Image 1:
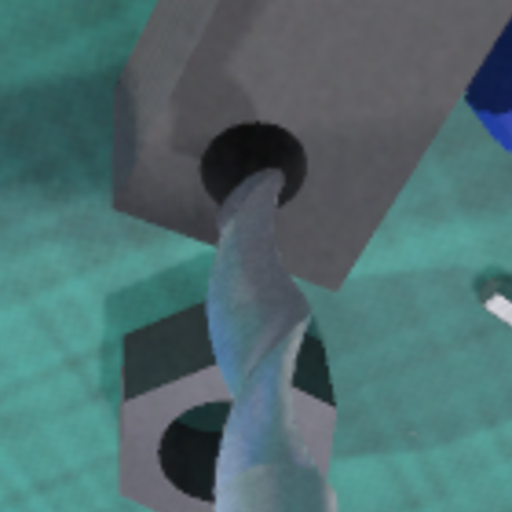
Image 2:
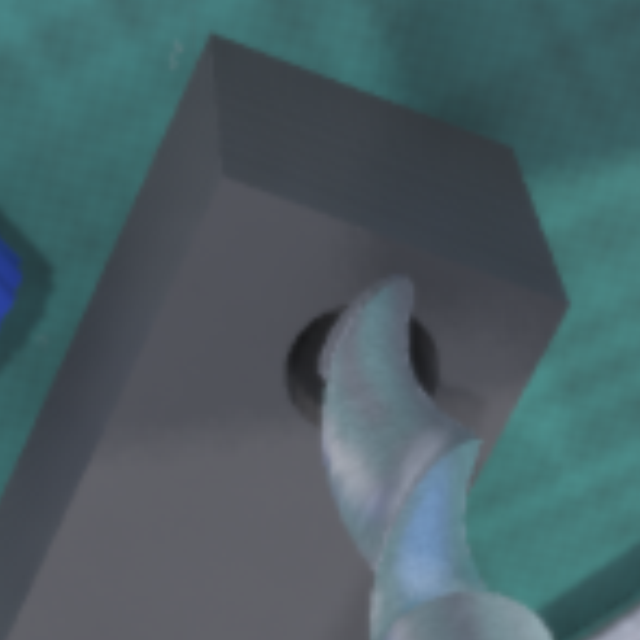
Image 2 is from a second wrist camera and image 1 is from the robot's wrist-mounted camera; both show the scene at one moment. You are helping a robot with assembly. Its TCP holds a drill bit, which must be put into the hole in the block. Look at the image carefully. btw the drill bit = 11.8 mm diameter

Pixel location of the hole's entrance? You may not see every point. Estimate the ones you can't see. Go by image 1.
[253, 168]
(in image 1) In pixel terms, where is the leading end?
[250, 200]
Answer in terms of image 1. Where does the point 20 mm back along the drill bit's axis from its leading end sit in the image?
[258, 302]
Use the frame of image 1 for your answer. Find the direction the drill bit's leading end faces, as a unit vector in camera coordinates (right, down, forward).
[0.05, -0.57, 0.82]
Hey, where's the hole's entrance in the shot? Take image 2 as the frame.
[362, 371]
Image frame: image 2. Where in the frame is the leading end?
[367, 330]
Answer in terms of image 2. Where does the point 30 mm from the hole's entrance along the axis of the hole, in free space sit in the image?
[400, 578]
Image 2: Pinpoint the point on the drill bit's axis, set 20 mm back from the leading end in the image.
[399, 442]
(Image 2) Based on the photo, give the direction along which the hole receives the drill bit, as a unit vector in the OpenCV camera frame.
[-0.02, -0.39, 0.92]
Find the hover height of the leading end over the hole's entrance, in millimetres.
0.6
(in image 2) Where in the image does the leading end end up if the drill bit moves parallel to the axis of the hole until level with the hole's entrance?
[366, 326]
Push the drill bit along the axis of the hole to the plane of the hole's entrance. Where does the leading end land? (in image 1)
[249, 198]
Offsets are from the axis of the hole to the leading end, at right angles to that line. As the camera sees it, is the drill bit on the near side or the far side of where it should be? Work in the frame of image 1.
the far side
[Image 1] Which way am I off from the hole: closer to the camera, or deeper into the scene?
Deeper into the scene.
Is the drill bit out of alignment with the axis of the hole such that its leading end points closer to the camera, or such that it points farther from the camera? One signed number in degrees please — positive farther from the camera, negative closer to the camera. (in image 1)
-4
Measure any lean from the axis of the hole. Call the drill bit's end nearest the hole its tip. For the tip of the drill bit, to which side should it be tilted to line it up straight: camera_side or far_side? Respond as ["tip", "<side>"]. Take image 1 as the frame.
["tip", "far_side"]
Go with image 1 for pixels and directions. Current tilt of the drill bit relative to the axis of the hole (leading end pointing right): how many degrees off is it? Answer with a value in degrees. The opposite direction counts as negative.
2
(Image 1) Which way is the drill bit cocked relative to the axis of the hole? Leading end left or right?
right
